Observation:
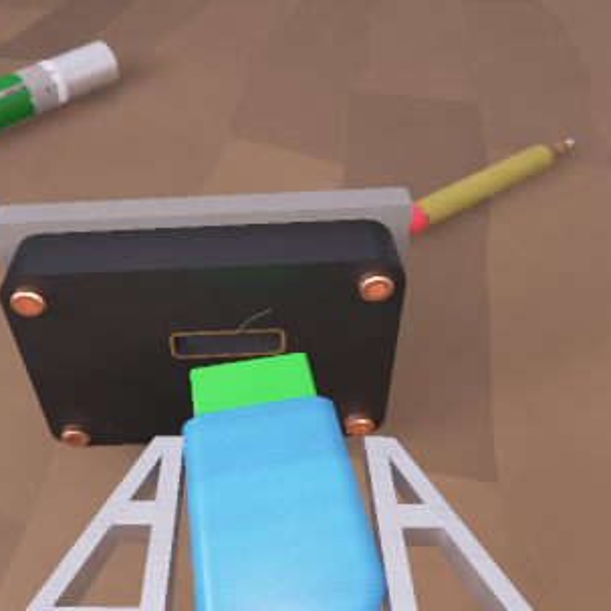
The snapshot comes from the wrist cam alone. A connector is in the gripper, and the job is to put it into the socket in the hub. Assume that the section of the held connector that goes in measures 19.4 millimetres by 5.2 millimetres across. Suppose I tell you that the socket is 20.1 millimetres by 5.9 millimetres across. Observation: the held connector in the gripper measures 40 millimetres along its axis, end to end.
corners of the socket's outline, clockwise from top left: (172, 335), (281, 331), (281, 351), (175, 356)

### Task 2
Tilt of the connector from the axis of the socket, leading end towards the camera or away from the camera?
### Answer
towards

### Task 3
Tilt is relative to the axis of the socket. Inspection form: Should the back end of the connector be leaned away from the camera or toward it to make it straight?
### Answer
The back end should be leaned 2° toward the camera.
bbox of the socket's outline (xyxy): [172, 331, 281, 356]
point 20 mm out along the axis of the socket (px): (227, 447)
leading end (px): (248, 368)

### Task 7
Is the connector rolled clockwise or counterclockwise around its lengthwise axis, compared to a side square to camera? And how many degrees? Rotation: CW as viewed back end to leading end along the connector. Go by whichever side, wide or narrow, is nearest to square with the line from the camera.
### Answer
clockwise, 4 degrees

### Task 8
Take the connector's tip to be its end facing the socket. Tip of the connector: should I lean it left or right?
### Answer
Right.

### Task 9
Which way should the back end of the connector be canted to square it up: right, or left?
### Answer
It should be canted left.
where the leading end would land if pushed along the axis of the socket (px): (247, 321)
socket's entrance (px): (227, 343)
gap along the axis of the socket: 10.0 mm

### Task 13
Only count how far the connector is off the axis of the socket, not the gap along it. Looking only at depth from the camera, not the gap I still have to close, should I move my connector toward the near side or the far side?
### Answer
Toward the far side.

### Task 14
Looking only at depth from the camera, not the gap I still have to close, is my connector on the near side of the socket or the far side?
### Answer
It's on the near side.
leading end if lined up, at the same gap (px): (227, 391)
